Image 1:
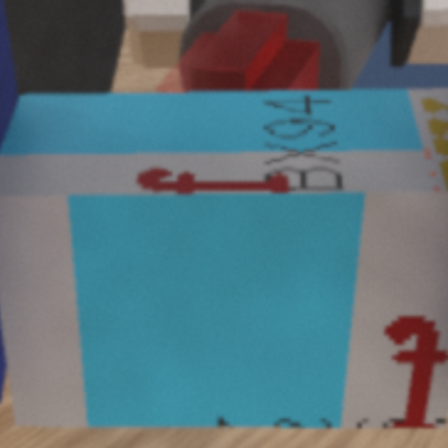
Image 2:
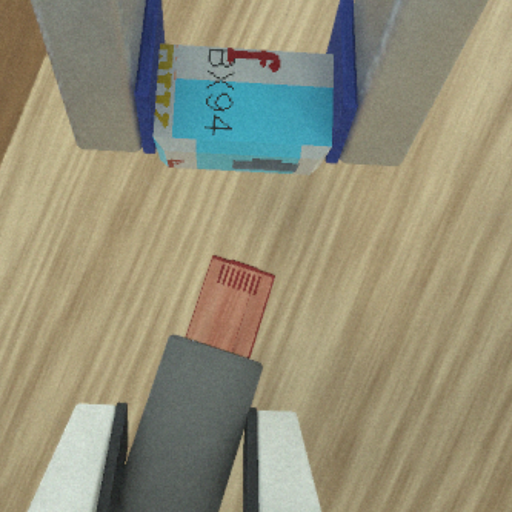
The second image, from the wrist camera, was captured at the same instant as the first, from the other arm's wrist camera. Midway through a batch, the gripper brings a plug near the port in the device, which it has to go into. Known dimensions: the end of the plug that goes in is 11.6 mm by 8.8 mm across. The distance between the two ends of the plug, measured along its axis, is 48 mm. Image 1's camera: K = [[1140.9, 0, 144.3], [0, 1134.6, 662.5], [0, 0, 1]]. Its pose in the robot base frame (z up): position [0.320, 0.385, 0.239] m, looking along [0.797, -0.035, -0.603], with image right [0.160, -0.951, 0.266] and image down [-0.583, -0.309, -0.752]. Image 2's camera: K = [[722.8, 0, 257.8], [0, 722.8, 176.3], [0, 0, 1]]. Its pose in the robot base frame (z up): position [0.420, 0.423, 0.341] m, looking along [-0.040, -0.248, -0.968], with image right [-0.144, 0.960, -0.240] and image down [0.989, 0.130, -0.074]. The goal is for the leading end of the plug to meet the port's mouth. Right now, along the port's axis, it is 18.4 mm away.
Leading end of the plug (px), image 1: (217, 132)
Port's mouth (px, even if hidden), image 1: (173, 211)
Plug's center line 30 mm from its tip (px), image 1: (296, 21)
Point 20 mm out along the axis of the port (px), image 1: (183, 114)
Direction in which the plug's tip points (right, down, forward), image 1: [-0.32, 0.70, -0.64]
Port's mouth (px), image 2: (265, 166)
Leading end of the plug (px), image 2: (243, 266)
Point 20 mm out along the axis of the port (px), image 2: (260, 275)
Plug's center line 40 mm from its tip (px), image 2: (169, 495)
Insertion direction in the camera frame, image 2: [0.04, -0.98, 0.21]
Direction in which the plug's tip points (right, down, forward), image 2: [0.30, -0.93, 0.23]
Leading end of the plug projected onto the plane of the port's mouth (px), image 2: (248, 166)
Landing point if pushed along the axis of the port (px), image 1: (213, 223)
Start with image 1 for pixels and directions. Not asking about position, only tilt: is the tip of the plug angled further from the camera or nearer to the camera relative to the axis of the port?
Further
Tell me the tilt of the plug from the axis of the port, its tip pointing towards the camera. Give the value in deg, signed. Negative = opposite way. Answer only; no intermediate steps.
-2
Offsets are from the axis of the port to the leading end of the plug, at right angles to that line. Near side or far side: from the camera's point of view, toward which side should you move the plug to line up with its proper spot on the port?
Near side
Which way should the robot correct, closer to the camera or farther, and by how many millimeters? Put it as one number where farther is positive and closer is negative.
-1 mm
